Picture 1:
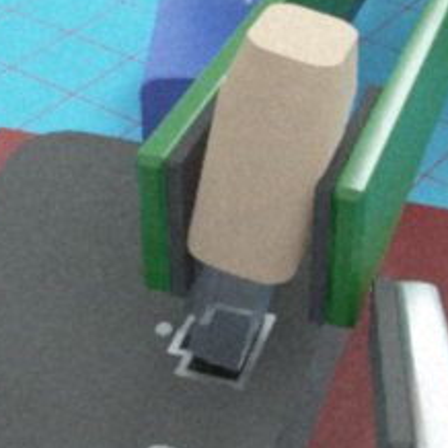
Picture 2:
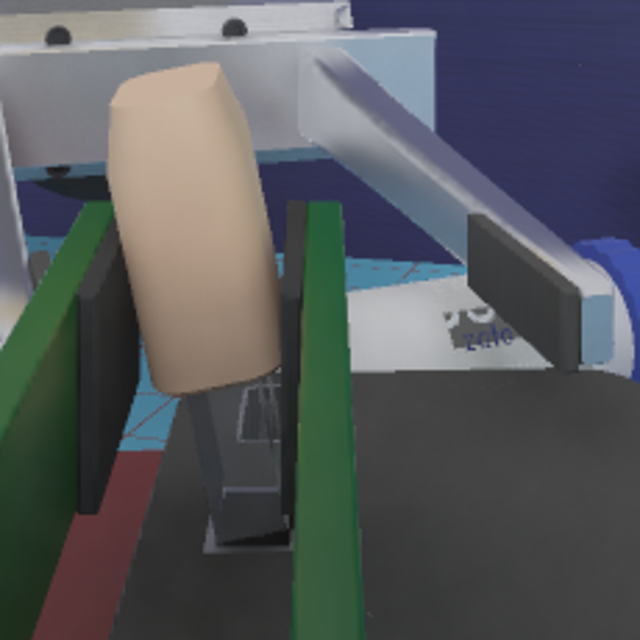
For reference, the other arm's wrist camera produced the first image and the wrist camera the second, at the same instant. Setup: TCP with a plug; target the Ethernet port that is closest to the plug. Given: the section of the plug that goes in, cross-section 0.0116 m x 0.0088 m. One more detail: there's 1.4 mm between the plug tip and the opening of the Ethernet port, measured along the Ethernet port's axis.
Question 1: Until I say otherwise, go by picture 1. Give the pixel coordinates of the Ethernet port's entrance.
[226, 344]

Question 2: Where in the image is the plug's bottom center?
[226, 336]

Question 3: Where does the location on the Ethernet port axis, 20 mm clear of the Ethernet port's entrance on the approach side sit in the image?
[223, 218]

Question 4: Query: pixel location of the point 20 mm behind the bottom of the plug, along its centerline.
[260, 205]

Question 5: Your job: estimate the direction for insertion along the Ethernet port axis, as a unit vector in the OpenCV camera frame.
[0.01, 0.73, 0.69]

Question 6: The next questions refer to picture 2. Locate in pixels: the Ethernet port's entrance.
[255, 518]

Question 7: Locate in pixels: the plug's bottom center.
[254, 503]

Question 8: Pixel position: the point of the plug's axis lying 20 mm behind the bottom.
[212, 302]

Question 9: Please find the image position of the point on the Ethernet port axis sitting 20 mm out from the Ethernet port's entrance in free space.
[251, 303]

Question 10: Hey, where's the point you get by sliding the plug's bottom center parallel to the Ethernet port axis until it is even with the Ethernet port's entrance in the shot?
[255, 517]

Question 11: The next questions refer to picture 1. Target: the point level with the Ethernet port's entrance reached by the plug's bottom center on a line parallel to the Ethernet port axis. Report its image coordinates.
[226, 344]

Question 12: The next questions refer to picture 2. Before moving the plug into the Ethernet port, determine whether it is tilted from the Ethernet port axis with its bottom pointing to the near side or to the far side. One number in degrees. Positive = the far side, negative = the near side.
6.5

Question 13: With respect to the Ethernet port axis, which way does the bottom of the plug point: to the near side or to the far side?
Far side

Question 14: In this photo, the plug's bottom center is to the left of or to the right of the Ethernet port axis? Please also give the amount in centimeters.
0.01 cm left

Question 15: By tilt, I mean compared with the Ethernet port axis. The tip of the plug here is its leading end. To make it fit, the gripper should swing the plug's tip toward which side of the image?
Left

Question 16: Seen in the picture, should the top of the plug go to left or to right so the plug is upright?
right
